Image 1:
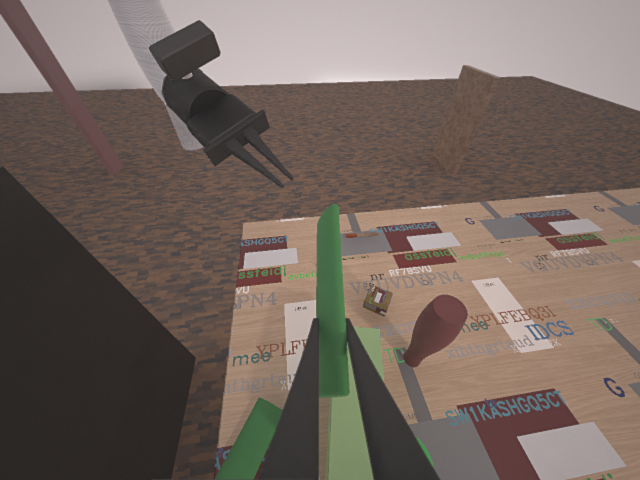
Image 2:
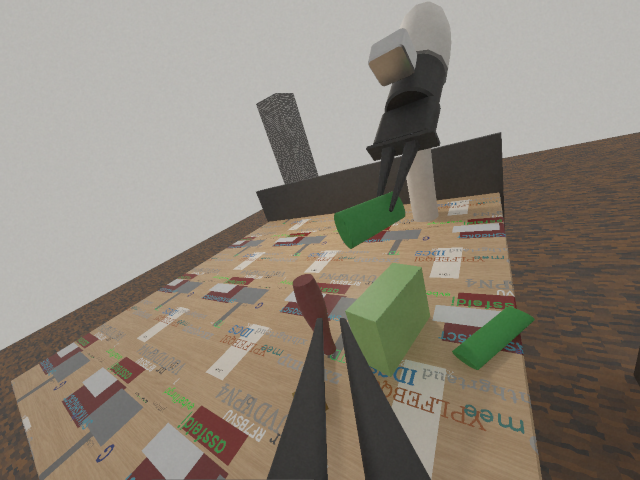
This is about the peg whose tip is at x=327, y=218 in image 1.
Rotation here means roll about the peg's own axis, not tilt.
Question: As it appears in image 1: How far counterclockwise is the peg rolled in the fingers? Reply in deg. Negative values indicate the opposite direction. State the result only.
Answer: -19.1
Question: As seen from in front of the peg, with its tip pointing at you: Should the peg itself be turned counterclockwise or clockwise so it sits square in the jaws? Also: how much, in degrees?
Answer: Clockwise, 19.1 degrees
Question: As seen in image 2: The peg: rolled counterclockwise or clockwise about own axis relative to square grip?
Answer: Counterclockwise
